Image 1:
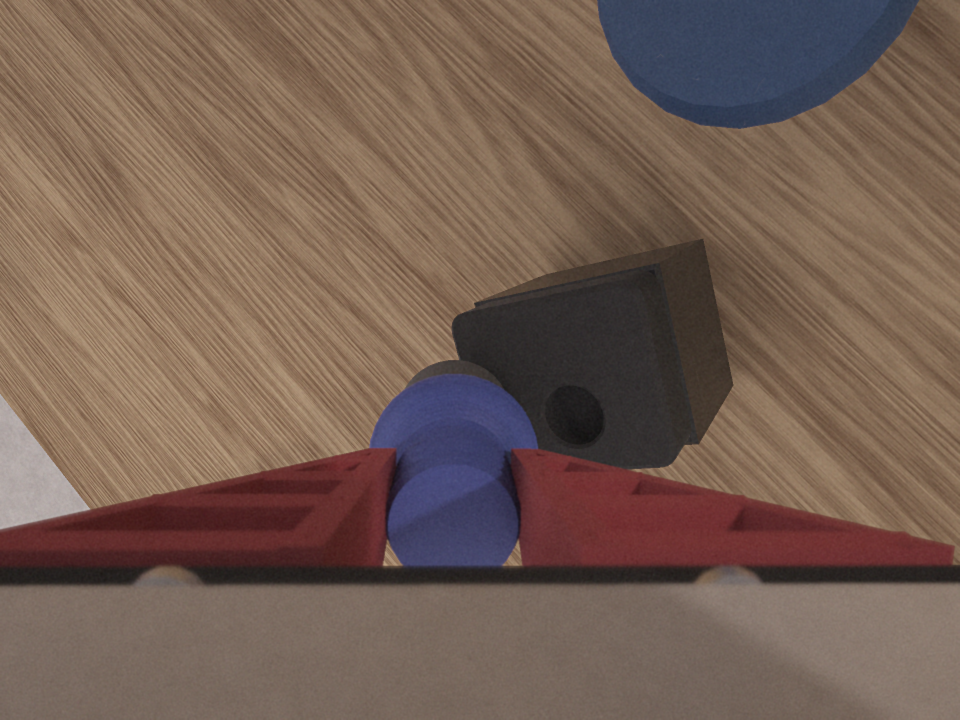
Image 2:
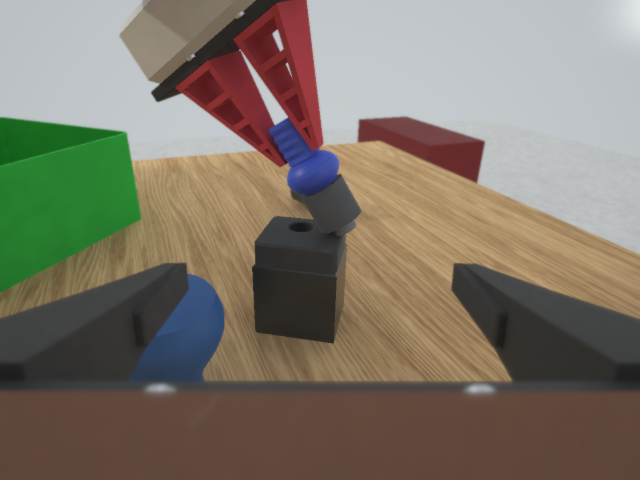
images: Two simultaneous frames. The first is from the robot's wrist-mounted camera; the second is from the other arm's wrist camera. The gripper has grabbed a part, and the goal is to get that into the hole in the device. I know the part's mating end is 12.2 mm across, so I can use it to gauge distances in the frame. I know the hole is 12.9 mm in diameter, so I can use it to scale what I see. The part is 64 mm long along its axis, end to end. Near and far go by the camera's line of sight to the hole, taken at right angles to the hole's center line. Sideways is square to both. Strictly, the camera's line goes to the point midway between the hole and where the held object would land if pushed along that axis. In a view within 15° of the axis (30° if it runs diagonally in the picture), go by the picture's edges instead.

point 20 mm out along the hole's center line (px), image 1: [531, 453]
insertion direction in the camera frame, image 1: [0.48, -0.26, 0.84]
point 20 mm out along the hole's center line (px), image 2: [301, 192]
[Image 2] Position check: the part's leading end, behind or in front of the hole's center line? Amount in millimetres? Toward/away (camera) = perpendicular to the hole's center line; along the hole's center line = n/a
10 mm in front
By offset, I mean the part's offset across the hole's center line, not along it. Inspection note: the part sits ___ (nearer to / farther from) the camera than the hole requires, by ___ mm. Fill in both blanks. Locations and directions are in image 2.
Nearer to, 10 mm
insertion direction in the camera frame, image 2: [-0.02, 0.90, 0.44]
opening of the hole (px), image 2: [300, 226]
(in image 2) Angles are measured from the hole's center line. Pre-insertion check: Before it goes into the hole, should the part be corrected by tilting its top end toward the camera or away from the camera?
Its top end should be tilted 7° toward the camera.
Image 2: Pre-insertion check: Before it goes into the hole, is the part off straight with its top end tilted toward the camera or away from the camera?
Its top end is tilted 7° away from the camera.
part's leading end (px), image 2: [346, 230]
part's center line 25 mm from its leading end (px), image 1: [454, 440]
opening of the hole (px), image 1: [572, 416]
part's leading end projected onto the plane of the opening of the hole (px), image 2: [346, 235]
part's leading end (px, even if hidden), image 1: [454, 409]
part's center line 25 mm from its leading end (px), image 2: [323, 189]
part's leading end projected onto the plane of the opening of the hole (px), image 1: [461, 404]
